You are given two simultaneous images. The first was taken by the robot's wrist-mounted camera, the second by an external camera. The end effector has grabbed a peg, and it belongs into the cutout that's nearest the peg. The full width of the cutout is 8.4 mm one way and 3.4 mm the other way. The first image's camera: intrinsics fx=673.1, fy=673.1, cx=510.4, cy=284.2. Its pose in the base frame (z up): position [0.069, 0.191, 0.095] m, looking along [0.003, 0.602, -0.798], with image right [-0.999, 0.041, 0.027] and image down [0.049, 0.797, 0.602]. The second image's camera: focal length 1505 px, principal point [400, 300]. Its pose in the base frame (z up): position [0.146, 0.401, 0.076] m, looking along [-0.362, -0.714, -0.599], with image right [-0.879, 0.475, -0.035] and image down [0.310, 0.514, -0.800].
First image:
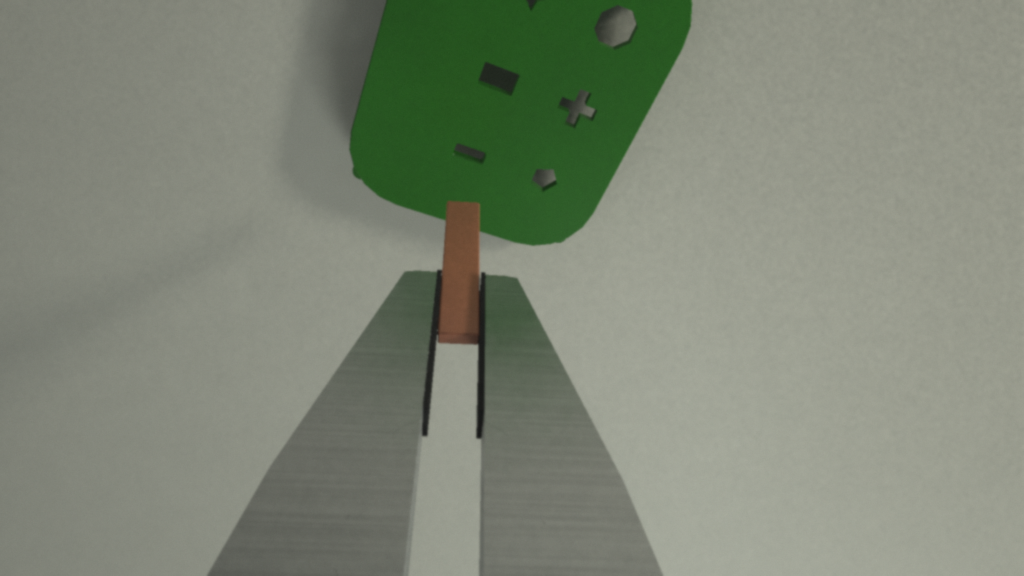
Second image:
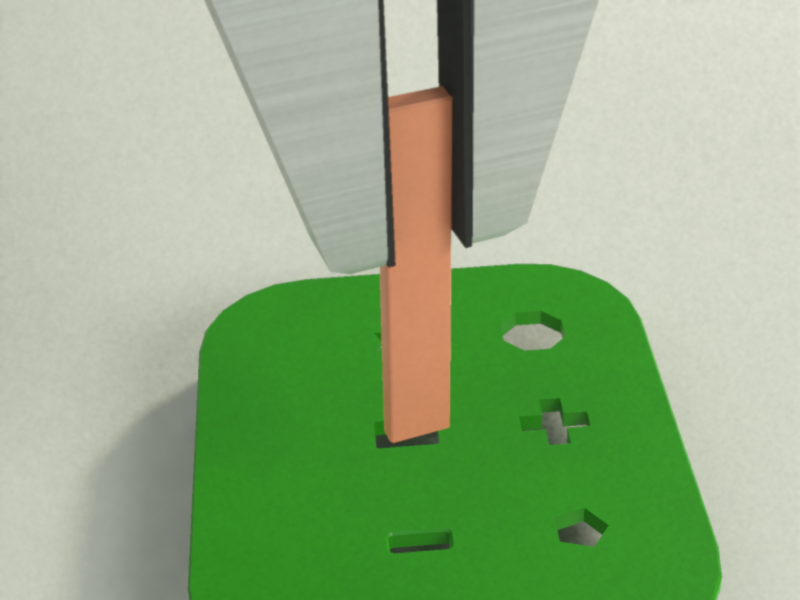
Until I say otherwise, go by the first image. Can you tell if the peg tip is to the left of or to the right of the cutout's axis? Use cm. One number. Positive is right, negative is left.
-0.1
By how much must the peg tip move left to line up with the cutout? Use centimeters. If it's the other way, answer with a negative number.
-0.1
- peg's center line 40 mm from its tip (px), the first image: [459, 312]
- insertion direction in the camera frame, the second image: [0.03, 0.80, 0.60]
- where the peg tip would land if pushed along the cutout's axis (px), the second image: [421, 557]
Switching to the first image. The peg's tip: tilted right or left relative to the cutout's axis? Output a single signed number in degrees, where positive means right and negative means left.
-1
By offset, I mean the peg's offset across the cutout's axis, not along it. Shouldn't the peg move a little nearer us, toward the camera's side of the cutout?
Yes
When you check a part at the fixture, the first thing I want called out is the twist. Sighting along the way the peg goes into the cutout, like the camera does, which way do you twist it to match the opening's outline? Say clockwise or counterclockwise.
clockwise
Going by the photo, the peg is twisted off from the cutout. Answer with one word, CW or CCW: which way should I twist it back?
CW
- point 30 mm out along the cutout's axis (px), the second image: [413, 371]
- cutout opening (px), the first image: [469, 153]
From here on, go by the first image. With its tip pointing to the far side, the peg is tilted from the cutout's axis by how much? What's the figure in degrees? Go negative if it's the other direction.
-1
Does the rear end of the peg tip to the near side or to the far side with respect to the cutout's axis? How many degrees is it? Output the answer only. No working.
far side, 1 degree
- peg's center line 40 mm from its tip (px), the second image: [414, 160]
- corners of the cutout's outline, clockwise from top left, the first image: [456, 143], [486, 153], [481, 164], [452, 154]
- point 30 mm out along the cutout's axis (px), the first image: [466, 210]
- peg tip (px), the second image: [416, 429]
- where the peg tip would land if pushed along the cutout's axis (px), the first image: [465, 163]
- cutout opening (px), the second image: [419, 540]
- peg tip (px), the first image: [463, 206]
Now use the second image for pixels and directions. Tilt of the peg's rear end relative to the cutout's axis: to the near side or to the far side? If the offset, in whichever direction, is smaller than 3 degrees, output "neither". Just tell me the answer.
neither
